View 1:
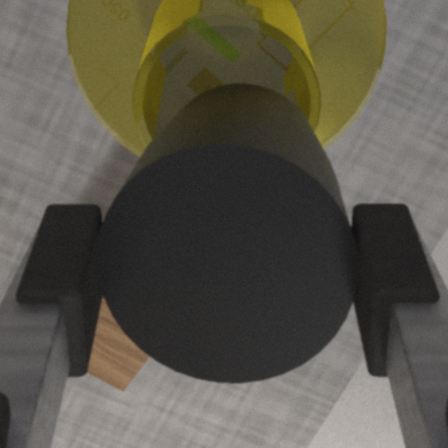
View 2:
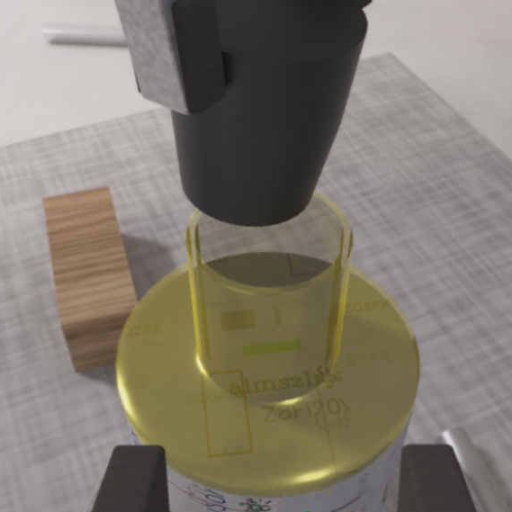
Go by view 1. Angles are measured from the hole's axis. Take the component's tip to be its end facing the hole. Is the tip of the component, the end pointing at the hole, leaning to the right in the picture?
Yes
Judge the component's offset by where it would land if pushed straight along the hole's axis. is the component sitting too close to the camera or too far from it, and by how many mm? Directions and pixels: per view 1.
too far from the camera, 3.5 mm
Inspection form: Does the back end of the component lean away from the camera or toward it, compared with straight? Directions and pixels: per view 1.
The back end leans 5° toward the camera.
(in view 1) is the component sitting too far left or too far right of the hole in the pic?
too far right
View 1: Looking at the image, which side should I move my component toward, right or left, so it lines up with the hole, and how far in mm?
Left, 2.3 mm
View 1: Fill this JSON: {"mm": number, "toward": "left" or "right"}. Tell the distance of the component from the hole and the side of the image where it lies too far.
{"mm": 2.3, "toward": "right"}
